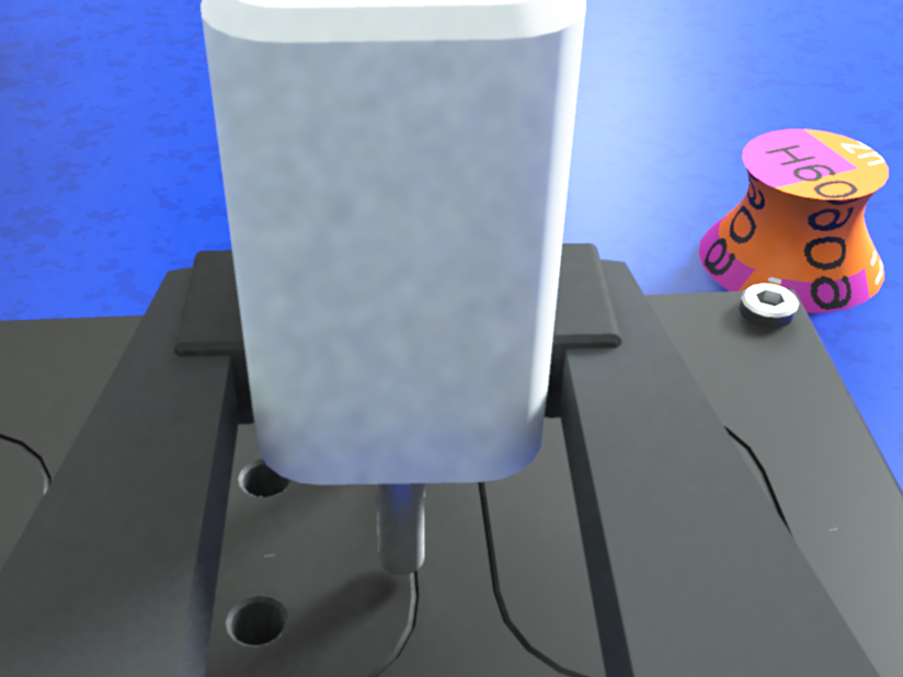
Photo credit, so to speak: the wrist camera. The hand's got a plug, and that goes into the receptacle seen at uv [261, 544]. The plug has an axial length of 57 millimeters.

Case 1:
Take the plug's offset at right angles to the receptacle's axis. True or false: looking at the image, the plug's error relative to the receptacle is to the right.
True
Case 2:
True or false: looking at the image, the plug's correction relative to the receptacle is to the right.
False
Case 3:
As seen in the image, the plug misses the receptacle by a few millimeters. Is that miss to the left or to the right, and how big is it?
To the right, 14 mm
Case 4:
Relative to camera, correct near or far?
Near
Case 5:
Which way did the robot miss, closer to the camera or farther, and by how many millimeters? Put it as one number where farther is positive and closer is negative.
+4 mm
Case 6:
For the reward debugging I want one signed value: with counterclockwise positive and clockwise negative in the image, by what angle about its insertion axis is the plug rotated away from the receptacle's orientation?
-1.9°
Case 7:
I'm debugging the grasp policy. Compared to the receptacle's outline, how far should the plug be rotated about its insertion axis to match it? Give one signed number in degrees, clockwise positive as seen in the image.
-1.9°
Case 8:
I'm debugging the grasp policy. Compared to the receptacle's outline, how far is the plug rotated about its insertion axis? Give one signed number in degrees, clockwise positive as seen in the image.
1.9°
